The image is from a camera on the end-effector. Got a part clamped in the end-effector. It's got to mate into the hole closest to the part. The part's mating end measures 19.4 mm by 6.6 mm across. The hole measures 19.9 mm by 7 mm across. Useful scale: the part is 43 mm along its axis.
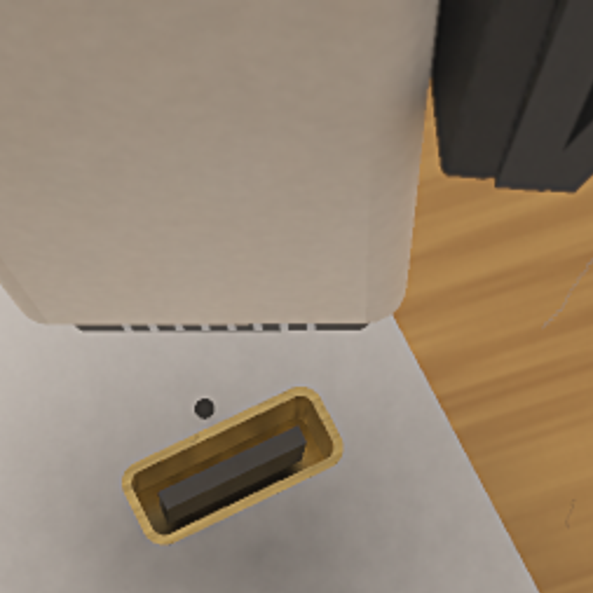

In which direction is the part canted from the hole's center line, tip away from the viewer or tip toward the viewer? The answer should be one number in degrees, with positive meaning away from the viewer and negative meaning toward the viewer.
+4
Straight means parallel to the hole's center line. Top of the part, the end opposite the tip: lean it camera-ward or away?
Away
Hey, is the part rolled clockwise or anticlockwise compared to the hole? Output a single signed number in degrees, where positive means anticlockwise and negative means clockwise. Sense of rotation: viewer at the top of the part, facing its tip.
-28
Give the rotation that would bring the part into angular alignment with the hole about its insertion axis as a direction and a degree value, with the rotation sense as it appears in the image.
anticlockwise 28 deg
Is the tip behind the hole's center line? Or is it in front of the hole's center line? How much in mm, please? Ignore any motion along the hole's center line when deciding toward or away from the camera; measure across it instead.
In front, 1 mm
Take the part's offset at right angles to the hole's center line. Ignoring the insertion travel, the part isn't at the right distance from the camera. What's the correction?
Move it farther from the camera.
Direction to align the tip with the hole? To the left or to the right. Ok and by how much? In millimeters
Right, 2 mm
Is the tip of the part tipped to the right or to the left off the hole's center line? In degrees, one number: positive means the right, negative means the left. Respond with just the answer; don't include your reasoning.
+7
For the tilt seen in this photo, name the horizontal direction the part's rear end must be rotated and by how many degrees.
Right, 7°
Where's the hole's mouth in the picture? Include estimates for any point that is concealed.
[232, 465]
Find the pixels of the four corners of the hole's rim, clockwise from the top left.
[126, 477], [306, 391], [338, 453], [158, 540]
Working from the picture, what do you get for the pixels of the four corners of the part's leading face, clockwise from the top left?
[75, 234], [375, 230], [373, 331], [71, 333]
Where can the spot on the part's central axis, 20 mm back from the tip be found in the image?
[180, 140]
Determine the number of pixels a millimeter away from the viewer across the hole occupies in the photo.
9.9
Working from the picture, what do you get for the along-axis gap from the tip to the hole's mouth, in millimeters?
46 mm
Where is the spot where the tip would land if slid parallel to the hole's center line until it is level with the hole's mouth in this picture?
[213, 473]
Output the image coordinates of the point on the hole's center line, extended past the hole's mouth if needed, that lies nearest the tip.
[251, 269]
